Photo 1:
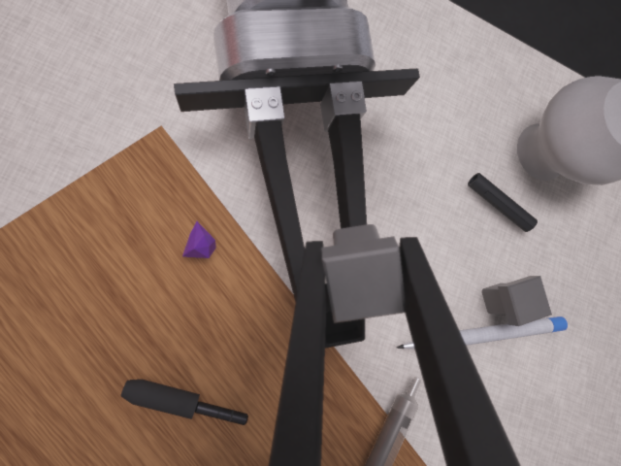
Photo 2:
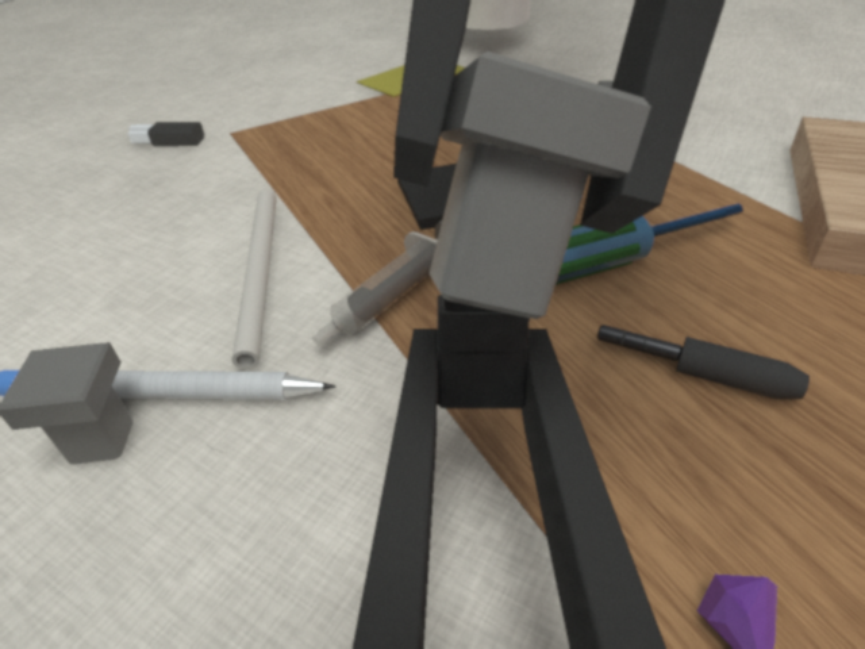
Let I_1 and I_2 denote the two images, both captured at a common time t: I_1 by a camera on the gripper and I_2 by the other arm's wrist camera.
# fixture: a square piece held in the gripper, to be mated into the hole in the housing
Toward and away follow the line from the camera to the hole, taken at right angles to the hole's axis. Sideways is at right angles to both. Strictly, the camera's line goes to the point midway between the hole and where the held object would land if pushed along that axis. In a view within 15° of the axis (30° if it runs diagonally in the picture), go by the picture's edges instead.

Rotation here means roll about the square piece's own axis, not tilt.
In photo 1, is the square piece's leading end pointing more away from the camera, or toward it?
Away
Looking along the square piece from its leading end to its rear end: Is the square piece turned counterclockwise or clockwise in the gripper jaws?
Clockwise
